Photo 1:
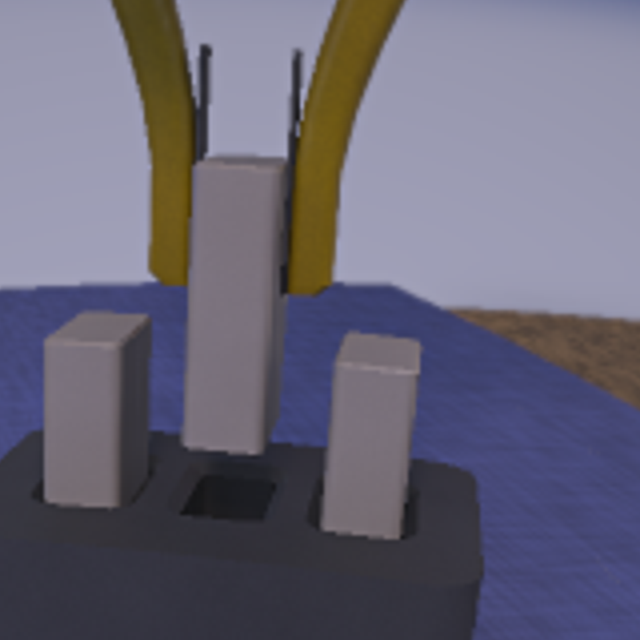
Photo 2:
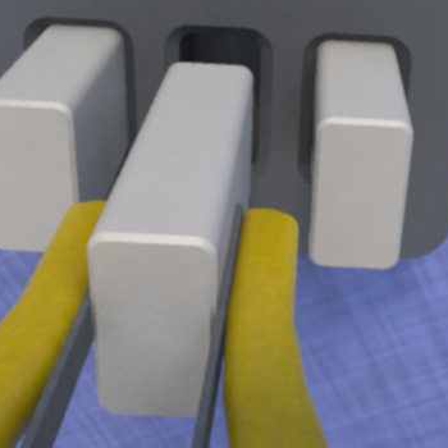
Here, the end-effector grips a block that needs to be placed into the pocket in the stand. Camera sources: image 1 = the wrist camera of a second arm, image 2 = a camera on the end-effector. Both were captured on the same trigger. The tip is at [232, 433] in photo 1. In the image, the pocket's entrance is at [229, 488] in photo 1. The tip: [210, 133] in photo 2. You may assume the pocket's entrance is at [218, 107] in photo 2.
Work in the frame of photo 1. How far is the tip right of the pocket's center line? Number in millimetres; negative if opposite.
0.0
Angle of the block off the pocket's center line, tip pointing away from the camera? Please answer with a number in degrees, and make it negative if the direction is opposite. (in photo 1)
-0.1
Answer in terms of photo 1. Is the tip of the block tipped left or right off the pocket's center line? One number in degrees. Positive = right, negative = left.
-0.1
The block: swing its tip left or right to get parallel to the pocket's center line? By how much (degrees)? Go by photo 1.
0.1° right
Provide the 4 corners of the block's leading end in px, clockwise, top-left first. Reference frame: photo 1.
[209, 412], [276, 418], [258, 457], [184, 450]
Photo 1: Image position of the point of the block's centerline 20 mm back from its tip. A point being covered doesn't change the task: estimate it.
[239, 307]
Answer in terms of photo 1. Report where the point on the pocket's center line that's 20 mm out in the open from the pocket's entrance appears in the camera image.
[236, 366]
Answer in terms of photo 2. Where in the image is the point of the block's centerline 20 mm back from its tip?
[189, 208]
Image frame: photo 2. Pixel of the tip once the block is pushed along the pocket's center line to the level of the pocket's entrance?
[218, 106]
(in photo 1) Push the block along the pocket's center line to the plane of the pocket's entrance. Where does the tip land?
[229, 489]
